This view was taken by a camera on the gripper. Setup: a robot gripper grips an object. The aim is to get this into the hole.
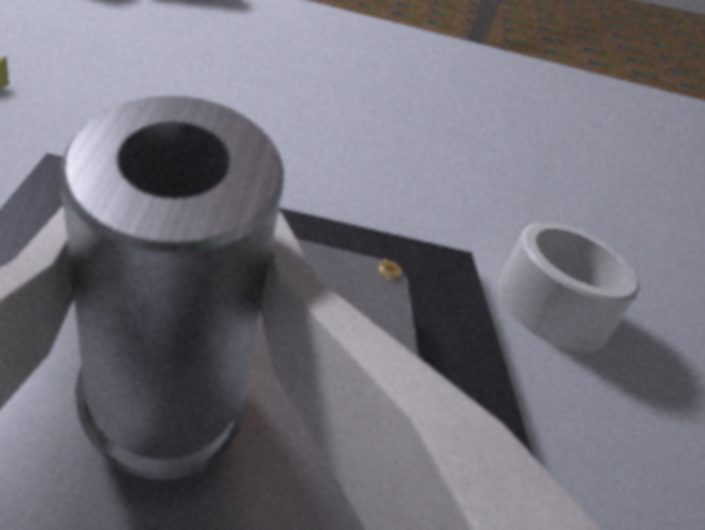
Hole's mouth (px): (162, 383)
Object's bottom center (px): (165, 368)
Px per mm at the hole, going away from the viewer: 4.1
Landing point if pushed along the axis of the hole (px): (161, 397)
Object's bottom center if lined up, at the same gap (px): (166, 354)
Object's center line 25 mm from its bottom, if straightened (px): (175, 287)
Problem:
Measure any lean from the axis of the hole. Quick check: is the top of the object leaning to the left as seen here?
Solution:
Yes.
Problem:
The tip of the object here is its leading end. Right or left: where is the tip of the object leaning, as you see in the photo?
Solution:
right
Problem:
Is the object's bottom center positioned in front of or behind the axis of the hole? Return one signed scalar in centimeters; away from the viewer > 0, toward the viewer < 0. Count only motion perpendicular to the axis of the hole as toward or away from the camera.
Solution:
-0.3
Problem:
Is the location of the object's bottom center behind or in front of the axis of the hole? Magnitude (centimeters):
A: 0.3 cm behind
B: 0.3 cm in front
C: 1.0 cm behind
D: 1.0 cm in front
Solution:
B
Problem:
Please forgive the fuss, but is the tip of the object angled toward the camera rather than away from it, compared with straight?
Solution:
No
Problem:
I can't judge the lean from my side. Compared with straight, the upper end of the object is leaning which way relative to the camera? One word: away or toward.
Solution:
toward
